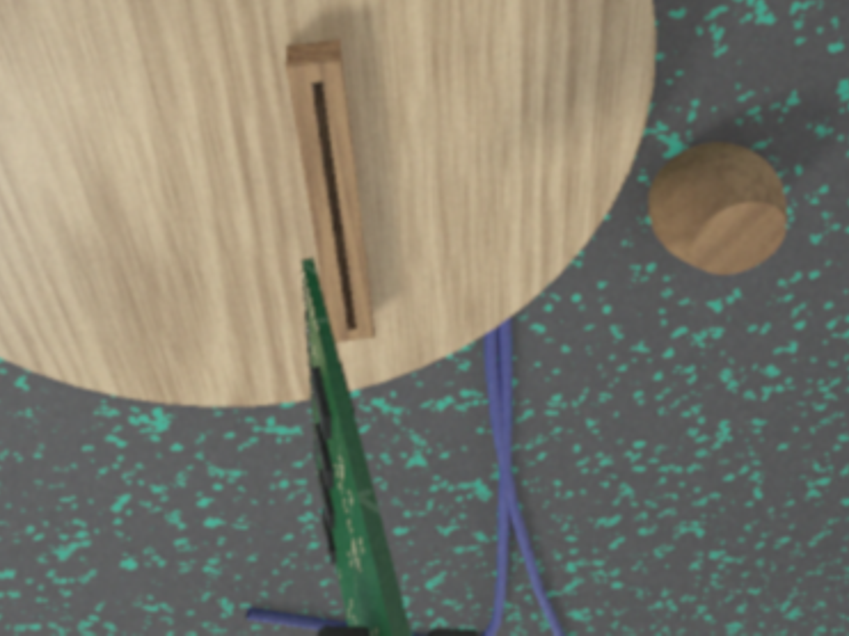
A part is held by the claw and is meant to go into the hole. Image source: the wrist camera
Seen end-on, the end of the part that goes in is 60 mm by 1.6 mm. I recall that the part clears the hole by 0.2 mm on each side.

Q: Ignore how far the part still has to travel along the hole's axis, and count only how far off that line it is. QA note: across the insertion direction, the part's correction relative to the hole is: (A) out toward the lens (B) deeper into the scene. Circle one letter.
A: B
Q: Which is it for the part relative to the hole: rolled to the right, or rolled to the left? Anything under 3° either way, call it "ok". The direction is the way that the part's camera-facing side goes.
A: Right
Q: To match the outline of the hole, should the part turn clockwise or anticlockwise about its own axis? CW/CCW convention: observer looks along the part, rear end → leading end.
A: Anticlockwise
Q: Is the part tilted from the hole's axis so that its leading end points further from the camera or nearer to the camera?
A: Nearer
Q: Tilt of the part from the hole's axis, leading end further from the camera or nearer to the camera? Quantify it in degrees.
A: 10° nearer
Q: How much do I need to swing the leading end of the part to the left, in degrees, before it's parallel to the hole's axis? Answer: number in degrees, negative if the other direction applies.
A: -10
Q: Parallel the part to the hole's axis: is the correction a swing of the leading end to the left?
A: No
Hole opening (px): (336, 219)
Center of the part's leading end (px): (314, 382)
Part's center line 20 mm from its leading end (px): (347, 527)
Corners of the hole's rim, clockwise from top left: (310, 85), (323, 83), (356, 327), (346, 329)
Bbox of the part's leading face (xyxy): [300, 260, 324, 468]
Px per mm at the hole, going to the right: 5.4
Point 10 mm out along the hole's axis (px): (339, 257)
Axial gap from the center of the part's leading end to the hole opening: 37.1 mm
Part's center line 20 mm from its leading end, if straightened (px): (319, 519)
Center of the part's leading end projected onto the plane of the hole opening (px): (309, 212)
